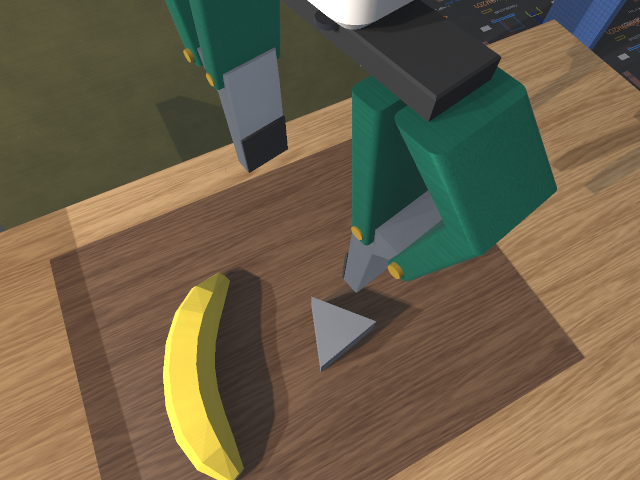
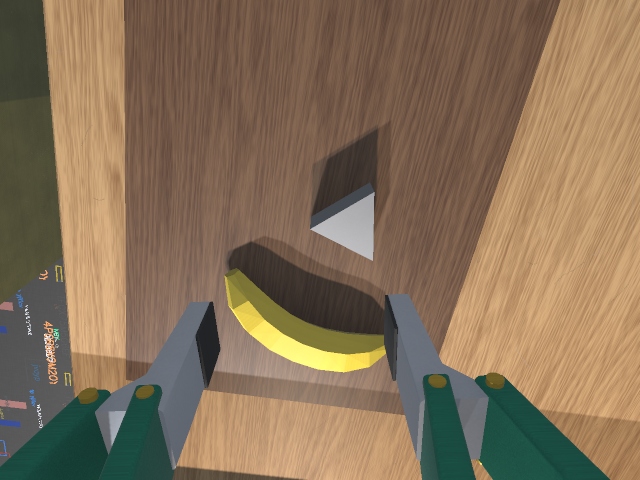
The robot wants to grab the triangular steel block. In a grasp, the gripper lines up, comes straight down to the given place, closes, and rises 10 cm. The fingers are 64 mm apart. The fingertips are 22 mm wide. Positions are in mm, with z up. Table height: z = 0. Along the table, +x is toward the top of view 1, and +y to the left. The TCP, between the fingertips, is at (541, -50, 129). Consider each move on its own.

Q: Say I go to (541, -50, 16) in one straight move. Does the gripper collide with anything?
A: Yes

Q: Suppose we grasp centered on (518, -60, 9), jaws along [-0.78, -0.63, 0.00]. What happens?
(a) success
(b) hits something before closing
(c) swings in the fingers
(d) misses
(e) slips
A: a

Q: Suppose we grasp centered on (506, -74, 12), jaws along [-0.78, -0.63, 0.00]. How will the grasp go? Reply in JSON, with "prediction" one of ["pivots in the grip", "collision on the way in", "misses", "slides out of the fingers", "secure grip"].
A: {"prediction": "collision on the way in"}

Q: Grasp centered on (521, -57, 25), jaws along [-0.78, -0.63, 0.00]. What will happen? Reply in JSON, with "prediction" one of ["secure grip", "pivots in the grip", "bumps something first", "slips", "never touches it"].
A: {"prediction": "never touches it"}

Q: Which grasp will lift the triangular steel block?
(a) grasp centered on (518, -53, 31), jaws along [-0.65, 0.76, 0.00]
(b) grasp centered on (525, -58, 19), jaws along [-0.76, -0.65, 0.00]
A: (b)

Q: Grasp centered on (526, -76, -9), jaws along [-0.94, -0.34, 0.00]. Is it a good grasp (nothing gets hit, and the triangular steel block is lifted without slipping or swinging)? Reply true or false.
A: false
